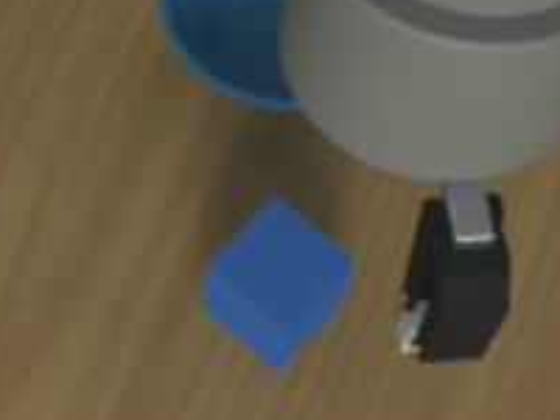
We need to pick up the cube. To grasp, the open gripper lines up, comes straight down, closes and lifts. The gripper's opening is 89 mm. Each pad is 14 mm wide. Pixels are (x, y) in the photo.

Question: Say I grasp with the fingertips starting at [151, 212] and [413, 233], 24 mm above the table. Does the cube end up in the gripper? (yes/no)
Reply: no
